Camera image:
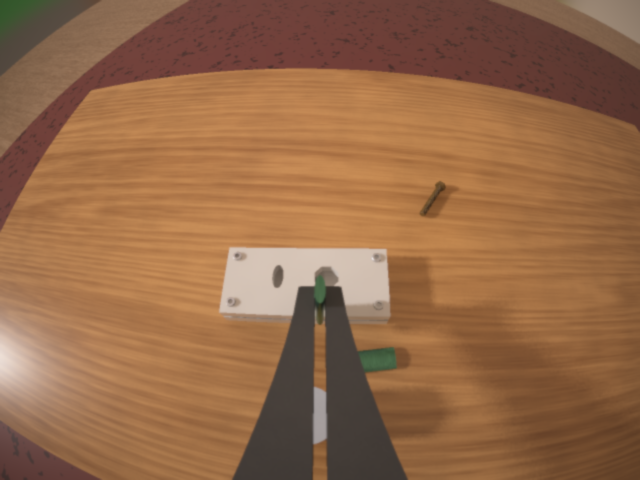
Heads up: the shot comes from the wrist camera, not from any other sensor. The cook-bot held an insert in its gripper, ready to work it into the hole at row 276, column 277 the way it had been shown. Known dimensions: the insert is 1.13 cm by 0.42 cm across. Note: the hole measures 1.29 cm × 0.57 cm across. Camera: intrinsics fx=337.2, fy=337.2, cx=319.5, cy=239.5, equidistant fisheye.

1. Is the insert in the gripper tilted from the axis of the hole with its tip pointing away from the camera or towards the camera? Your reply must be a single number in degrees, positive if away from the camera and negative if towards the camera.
1
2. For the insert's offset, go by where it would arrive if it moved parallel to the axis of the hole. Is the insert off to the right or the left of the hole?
It's off to the right.
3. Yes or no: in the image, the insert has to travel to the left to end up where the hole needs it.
Yes
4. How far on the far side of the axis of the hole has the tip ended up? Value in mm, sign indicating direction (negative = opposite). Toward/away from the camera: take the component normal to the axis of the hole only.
-26
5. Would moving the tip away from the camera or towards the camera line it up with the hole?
Away
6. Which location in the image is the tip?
x=320, y=313
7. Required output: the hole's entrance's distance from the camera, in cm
17.0 cm
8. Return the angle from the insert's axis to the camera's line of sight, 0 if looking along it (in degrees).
18
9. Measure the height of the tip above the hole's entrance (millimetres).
6
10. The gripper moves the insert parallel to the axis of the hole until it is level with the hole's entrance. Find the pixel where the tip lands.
x=320, y=317
